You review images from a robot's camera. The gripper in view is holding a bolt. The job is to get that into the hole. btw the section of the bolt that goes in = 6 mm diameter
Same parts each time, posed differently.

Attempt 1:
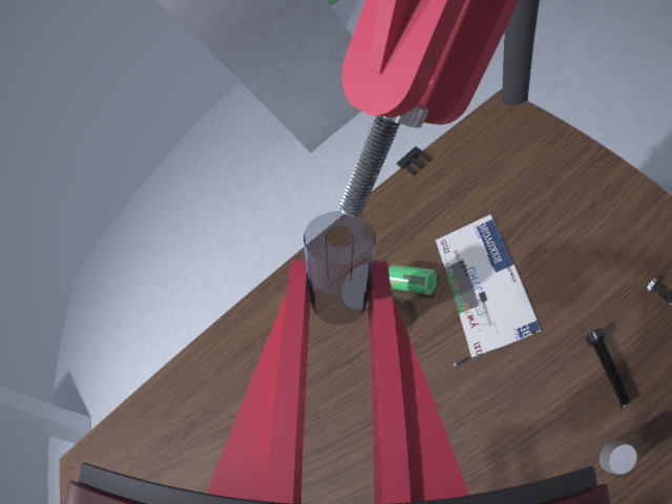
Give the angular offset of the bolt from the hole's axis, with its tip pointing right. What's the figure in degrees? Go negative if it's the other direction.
-18

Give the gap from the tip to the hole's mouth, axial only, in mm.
7.1 mm

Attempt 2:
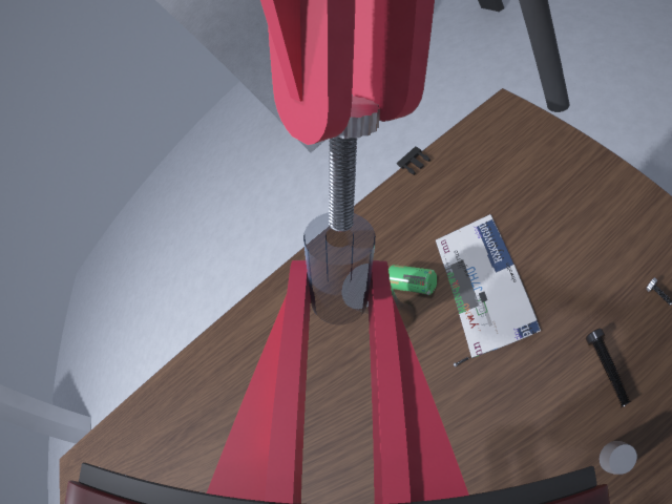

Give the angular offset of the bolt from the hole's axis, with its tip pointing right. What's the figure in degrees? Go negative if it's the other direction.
-1

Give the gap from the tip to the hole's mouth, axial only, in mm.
4.8 mm

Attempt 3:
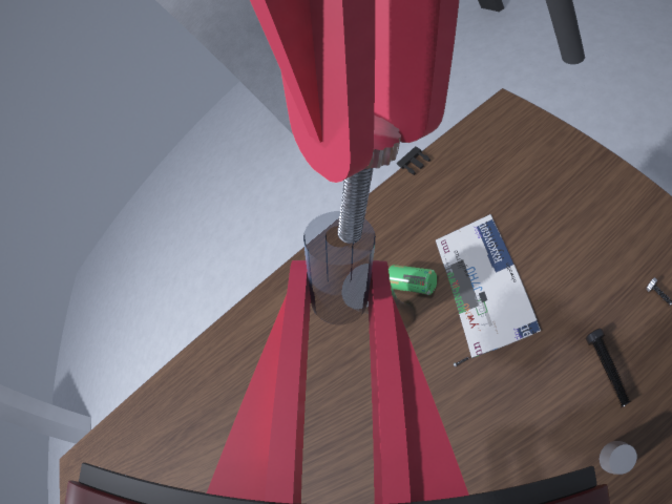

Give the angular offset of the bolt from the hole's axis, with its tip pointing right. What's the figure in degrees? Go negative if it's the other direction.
-4

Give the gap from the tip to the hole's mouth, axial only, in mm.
1.7 mm

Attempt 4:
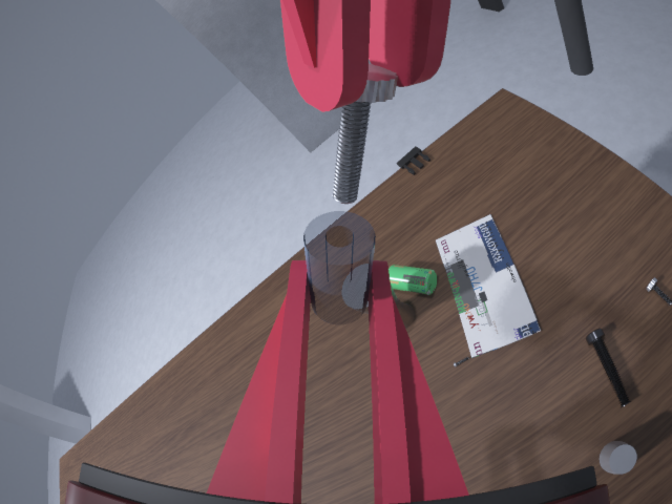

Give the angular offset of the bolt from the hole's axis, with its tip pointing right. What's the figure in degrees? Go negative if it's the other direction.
-5

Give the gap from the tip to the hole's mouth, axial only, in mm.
12.2 mm

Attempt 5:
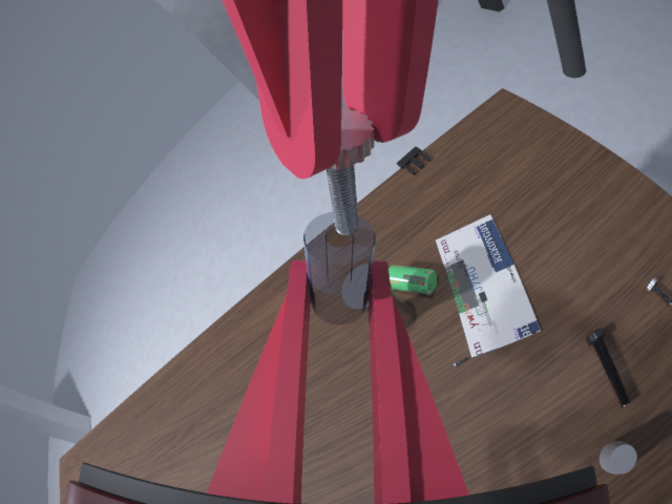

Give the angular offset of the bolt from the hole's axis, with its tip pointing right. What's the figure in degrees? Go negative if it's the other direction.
5

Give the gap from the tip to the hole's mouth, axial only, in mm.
2.9 mm

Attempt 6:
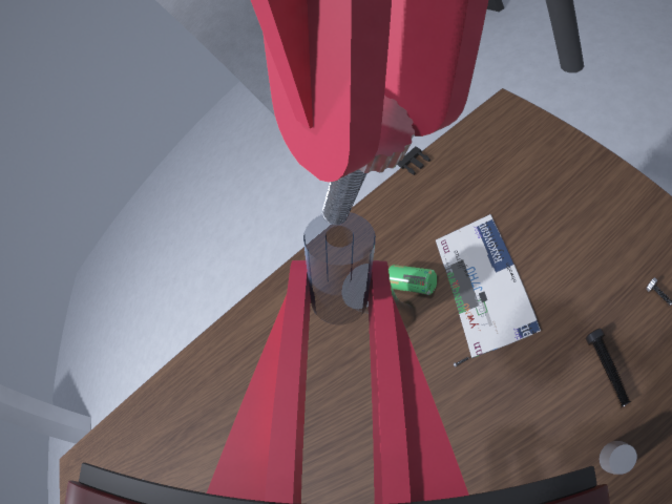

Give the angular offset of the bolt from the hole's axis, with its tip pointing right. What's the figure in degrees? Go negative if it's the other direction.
-11

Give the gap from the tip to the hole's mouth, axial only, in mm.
12.4 mm

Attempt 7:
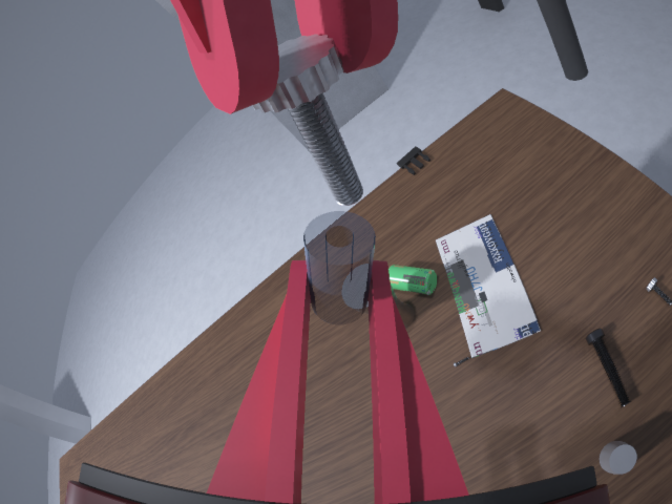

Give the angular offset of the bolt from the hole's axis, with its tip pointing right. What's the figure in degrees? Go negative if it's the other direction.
18

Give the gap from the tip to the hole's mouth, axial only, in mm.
22.2 mm
